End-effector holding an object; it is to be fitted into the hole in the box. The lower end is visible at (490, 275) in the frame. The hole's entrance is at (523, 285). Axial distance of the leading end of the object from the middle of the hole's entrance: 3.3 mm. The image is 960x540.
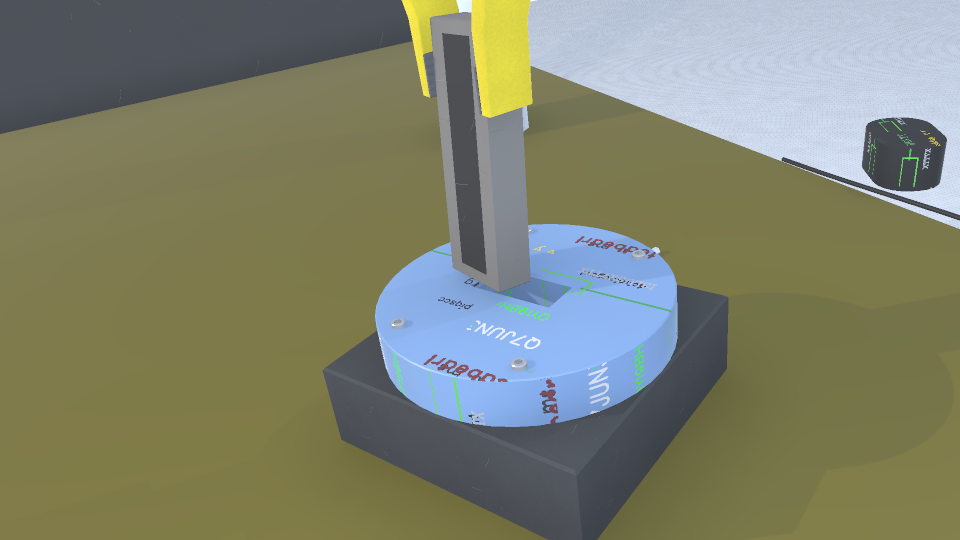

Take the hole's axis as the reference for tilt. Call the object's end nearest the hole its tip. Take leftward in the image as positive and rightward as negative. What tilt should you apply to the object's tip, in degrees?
-3°
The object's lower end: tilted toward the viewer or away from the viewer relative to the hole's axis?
toward
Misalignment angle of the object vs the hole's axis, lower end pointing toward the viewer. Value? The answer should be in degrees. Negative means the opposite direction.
5
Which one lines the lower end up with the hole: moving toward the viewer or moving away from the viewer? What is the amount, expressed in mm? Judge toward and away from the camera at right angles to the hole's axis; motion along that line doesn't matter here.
toward, 5 mm
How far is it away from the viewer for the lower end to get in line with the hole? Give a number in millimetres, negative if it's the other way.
-5
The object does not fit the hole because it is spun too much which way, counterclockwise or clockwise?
clockwise
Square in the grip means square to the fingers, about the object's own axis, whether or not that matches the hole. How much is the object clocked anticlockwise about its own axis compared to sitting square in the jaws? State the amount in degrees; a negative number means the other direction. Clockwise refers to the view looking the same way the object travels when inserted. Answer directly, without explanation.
2
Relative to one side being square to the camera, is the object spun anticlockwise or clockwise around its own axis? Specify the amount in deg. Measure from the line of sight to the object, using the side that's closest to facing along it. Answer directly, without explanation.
anticlockwise, 34 degrees
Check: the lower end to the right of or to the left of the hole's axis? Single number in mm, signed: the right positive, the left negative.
-12
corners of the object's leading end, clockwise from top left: (454, 268), (482, 259), (528, 281), (499, 292)
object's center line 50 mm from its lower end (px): (481, 147)
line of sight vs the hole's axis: 60 degrees
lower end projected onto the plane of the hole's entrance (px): (491, 282)
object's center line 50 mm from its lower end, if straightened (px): (473, 152)
